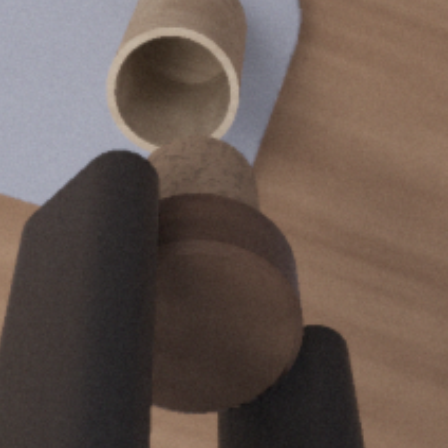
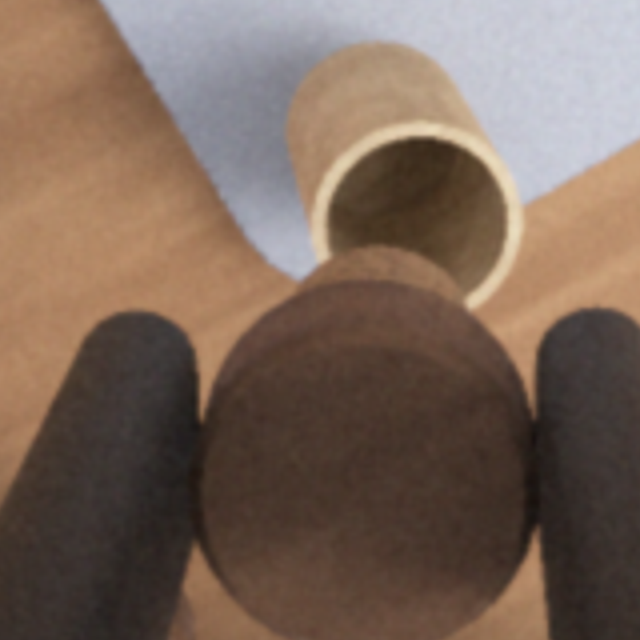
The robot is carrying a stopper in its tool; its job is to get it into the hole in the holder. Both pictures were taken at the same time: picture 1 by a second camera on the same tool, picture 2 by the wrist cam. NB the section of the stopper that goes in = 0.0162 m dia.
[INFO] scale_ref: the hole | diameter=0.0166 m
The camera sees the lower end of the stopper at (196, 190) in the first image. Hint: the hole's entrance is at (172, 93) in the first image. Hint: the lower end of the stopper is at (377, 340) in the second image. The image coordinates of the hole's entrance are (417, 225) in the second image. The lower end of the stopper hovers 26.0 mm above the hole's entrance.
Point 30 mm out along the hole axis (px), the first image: (151, 171)
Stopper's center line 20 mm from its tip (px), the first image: (197, 277)
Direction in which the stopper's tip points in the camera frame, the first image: [0.00, -0.59, 0.81]
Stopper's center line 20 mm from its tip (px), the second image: (369, 433)
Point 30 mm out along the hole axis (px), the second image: (466, 341)
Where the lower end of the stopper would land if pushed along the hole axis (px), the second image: (346, 239)
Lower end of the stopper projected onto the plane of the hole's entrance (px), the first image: (208, 120)
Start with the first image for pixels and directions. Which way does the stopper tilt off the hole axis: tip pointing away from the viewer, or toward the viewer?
Toward
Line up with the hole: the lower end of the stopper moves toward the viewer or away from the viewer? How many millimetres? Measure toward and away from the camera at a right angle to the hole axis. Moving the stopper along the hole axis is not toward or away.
Toward, 3 mm
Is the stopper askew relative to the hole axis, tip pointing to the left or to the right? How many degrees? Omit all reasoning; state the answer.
Left, 5°
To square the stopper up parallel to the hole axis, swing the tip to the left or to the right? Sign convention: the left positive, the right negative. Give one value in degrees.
-5
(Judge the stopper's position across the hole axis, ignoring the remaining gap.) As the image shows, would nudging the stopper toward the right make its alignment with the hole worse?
Yes
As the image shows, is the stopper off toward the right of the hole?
Yes
